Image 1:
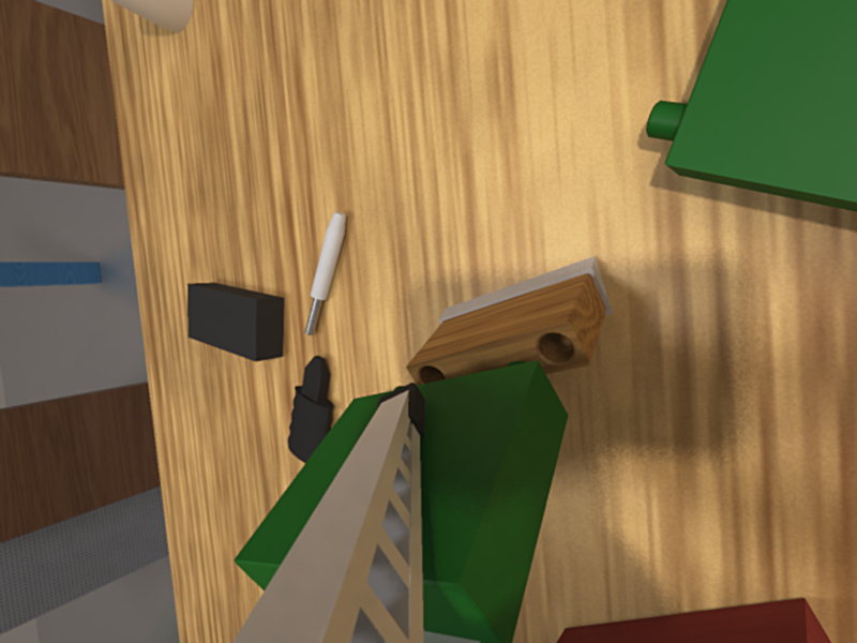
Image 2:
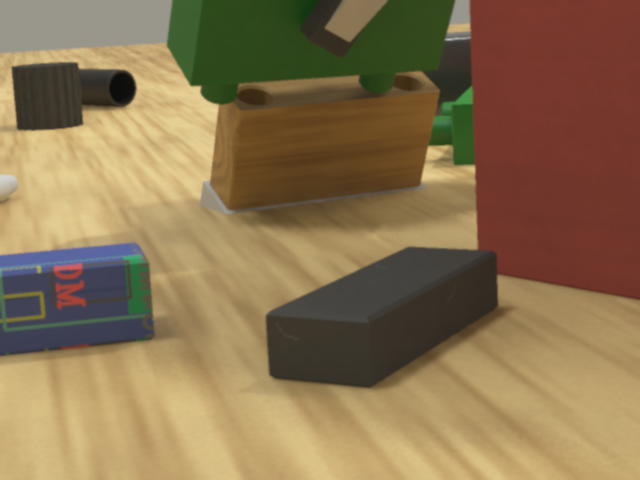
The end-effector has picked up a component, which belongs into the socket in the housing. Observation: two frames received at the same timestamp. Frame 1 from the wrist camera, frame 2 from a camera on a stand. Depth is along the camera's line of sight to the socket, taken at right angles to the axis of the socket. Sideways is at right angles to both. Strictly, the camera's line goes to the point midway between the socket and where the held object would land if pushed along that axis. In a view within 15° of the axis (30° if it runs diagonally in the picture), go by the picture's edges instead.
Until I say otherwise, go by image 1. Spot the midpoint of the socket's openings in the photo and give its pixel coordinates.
(487, 365)
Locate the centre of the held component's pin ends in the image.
(459, 384)
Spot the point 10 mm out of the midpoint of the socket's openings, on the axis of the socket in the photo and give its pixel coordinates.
(474, 388)
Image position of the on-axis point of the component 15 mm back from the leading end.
(439, 423)
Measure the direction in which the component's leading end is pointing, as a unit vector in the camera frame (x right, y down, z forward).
[0.39, -0.56, 0.73]
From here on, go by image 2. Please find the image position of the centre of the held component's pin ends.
(298, 90)
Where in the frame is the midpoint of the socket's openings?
(332, 88)
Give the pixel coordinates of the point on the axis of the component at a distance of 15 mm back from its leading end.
(309, 33)
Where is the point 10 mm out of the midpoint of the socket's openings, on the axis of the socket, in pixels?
(338, 49)
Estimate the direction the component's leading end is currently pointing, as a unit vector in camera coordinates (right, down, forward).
[-0.17, 0.78, 0.60]
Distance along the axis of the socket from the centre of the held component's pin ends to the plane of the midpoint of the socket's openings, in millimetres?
1.8 mm
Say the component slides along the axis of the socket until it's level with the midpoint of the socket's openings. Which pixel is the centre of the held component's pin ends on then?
(297, 97)
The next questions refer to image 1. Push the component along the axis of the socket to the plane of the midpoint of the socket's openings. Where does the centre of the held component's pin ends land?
(462, 380)
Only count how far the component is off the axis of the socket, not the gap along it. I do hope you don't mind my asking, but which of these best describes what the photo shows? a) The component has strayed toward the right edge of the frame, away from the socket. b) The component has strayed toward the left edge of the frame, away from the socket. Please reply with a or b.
b
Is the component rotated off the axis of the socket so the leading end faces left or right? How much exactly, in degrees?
4° left
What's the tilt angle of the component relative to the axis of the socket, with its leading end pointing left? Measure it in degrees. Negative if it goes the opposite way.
4
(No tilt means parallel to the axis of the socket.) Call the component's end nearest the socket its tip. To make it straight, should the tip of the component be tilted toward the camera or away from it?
The tip should be tilted 2° away from the camera.
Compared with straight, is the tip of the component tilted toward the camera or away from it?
The tip is tilted 2° toward the camera.
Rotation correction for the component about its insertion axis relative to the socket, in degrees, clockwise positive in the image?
-2
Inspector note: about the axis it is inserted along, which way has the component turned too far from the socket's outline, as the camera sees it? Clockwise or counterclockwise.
clockwise
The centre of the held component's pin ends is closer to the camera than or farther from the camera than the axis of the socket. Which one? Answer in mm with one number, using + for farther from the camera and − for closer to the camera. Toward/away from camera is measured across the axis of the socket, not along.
9.8
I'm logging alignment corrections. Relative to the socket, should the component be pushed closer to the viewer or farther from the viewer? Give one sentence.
It should be pushed closer to the viewer.
